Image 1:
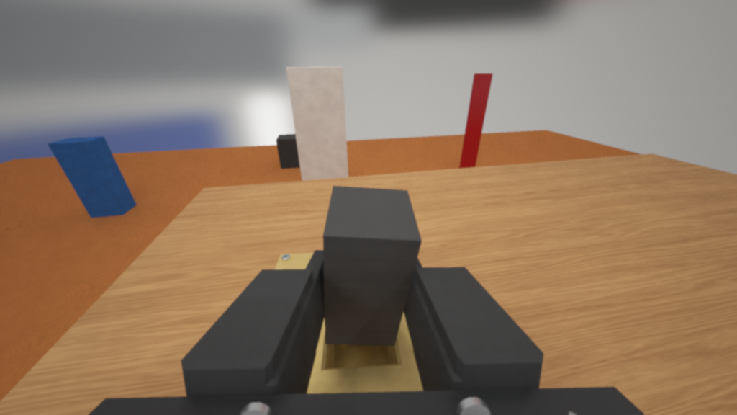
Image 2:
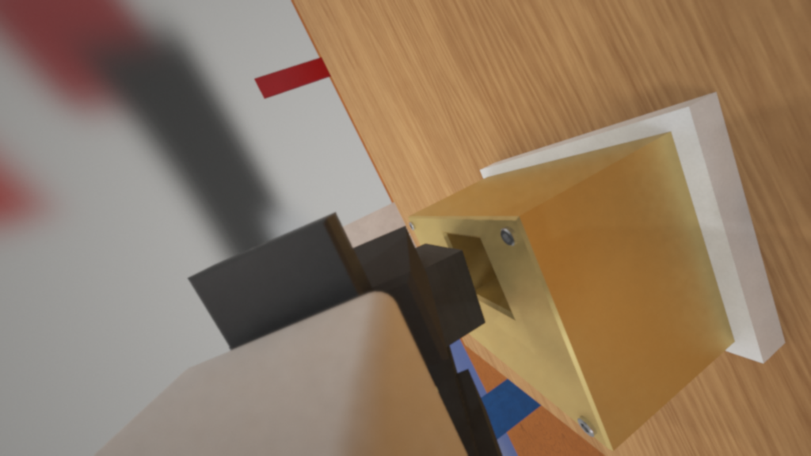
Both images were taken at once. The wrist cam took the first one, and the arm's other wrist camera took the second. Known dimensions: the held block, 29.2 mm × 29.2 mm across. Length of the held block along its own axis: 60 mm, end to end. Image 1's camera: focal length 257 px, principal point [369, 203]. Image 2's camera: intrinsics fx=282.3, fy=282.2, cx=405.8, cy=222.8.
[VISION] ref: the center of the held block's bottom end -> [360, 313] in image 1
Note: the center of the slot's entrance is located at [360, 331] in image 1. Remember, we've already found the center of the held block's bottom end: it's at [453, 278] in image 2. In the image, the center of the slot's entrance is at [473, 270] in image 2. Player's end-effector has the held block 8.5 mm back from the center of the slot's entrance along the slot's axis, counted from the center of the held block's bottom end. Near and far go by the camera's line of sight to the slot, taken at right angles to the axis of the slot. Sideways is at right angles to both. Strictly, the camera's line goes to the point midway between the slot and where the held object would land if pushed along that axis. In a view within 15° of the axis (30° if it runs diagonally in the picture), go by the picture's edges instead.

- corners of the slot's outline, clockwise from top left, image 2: [443, 234], [479, 240], [511, 315], [470, 293]
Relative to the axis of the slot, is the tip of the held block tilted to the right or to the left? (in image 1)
left
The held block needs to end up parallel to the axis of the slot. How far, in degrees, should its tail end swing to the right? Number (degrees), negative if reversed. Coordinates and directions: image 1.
-4.9
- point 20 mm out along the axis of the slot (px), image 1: [359, 301]
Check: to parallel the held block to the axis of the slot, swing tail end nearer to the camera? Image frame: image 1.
no
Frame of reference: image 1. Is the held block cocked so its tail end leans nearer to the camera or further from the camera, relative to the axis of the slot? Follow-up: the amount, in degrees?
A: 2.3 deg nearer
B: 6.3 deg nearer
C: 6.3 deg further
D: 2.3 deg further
B
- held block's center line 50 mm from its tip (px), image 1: [369, 231]
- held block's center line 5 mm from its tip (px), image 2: [443, 284]
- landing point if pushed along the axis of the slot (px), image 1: [360, 326]
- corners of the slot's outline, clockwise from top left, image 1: [330, 306], [388, 303], [397, 361], [324, 366]
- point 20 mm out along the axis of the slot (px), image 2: [432, 295]
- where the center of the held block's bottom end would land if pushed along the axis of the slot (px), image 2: [470, 268]
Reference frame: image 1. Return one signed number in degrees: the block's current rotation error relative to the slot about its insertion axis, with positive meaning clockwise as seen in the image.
2.3
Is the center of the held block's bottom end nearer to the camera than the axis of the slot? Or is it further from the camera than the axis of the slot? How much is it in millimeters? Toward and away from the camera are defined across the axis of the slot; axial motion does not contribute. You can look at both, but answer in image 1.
further, 3 mm
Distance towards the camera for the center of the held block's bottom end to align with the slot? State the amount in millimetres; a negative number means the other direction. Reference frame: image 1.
3
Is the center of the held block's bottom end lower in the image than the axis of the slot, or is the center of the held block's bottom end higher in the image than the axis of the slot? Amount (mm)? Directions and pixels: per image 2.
higher, 1 mm
